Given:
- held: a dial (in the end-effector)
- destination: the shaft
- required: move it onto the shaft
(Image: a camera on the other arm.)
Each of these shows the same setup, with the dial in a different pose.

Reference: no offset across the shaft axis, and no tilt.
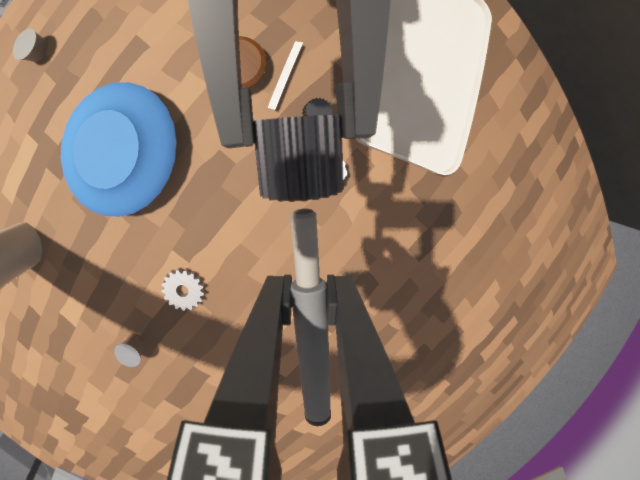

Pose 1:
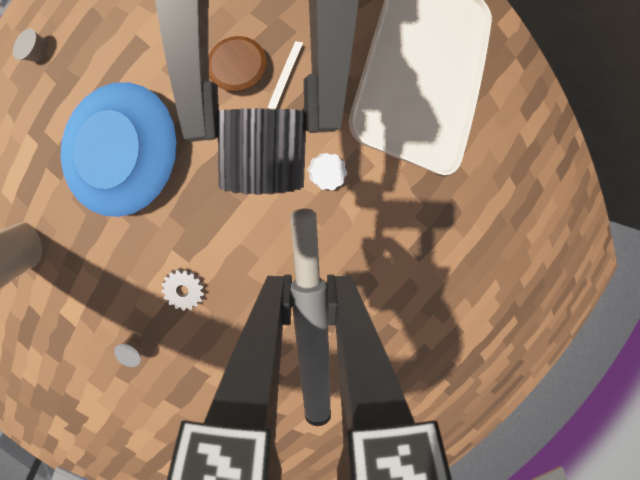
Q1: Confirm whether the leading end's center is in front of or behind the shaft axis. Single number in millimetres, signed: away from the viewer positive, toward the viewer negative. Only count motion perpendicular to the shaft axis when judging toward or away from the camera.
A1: 0
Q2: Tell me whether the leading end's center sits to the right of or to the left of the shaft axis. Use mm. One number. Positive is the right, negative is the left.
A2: -11
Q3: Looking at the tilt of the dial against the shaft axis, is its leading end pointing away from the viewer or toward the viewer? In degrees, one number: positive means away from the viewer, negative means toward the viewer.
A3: -0.6
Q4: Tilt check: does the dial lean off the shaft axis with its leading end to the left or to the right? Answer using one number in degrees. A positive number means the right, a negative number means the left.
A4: -5.9
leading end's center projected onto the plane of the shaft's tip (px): [264, 215]
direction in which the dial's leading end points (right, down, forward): [-0.04, 0.93, 0.36]
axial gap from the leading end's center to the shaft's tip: 9 mm

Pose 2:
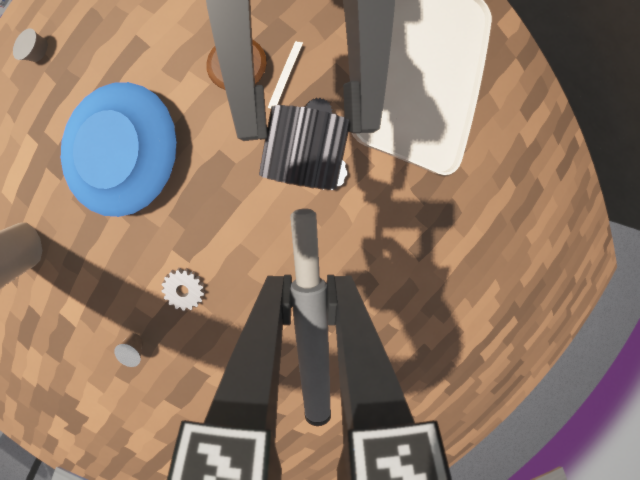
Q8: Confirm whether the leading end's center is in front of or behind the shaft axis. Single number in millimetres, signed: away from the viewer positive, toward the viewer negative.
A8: +6
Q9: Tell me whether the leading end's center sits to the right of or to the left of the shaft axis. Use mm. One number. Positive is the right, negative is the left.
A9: -1
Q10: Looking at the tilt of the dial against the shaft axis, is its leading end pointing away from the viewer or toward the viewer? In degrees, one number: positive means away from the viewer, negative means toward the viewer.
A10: -5.2
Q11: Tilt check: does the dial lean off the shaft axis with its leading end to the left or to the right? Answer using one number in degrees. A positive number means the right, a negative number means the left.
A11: -14.6
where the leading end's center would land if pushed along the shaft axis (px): [299, 205]
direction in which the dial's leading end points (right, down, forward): [-0.19, 0.94, 0.28]
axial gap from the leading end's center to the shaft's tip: 8 mm

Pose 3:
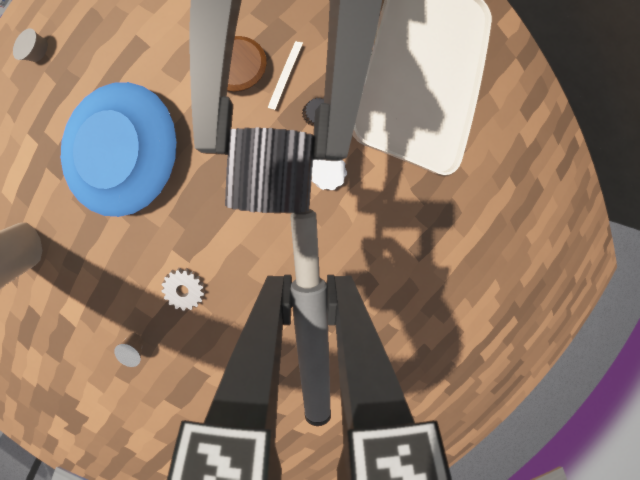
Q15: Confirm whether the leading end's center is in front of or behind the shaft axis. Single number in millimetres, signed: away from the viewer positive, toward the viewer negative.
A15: -1
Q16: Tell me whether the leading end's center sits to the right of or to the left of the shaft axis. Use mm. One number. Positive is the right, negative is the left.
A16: -10
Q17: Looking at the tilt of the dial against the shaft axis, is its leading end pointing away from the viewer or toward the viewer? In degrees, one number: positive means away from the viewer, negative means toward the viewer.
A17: -8.9
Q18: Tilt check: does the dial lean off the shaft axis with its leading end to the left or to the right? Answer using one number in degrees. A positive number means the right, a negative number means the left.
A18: -8.8
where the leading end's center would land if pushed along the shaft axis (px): [268, 216]
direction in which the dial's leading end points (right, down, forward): [-0.08, 0.97, 0.22]
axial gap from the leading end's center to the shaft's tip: 3 mm

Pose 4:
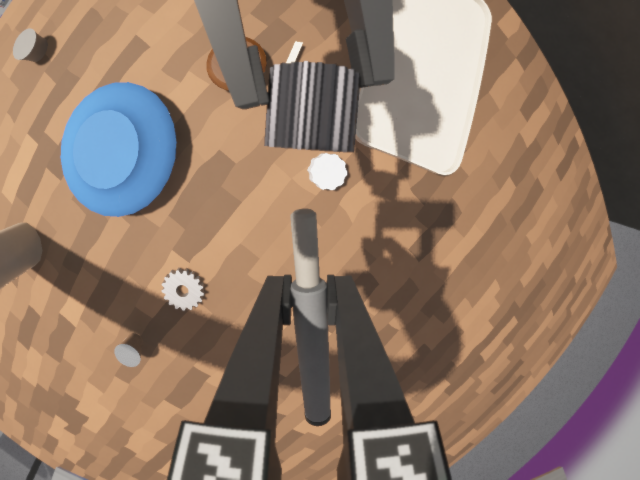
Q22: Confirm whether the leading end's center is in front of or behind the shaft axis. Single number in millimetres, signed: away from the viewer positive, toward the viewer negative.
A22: -3
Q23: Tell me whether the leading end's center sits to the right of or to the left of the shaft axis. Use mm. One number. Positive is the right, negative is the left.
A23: +3
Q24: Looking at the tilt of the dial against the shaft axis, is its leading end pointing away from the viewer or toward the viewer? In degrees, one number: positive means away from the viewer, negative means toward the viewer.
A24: -3.1
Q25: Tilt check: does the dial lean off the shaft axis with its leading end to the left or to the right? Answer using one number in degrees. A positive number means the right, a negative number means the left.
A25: -7.8
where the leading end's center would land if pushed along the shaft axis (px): [313, 213]
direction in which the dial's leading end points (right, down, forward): [-0.08, 0.94, 0.33]
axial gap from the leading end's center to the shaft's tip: 18 mm
